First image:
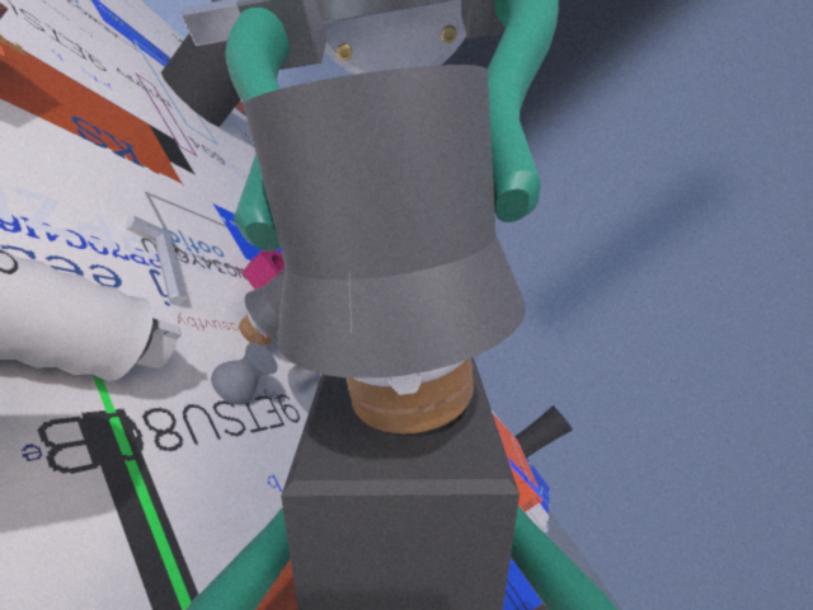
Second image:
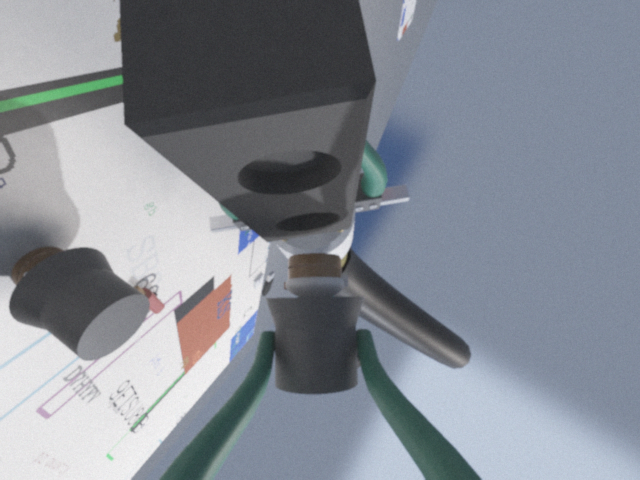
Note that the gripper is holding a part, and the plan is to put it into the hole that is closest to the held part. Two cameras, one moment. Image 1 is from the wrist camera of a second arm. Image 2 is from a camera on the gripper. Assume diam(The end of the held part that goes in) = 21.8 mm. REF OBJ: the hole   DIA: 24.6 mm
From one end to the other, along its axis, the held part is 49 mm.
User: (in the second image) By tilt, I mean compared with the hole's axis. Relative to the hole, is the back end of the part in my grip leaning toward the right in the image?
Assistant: No

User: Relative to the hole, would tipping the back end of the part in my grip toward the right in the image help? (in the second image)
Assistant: Yes

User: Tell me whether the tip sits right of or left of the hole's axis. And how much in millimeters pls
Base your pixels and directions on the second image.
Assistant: right, 0.5 mm

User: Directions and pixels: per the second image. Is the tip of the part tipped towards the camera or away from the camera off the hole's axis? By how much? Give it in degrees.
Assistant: towards, 0.6 degrees

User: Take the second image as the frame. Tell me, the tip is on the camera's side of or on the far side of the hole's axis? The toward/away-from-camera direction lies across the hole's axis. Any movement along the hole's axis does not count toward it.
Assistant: far side

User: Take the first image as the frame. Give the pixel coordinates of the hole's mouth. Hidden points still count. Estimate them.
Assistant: [411, 399]

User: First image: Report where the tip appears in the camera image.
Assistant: [412, 394]

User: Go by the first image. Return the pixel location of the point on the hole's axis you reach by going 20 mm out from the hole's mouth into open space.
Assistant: [412, 317]

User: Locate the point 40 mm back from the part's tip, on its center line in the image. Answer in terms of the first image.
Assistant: [377, 161]

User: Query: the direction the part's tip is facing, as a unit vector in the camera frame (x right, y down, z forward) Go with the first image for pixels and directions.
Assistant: [0.13, 0.92, 0.38]

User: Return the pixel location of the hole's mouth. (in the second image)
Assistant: [308, 222]

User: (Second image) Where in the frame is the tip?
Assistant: [314, 256]

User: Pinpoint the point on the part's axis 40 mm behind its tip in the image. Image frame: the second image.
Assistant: [316, 358]

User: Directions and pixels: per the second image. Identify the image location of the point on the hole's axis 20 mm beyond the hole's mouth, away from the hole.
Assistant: [316, 274]

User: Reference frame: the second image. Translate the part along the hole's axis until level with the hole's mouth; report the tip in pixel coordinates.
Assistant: [310, 230]

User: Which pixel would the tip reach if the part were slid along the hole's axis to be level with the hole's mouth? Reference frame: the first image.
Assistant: [412, 443]

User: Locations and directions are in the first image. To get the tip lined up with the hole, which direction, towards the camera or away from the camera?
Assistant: away
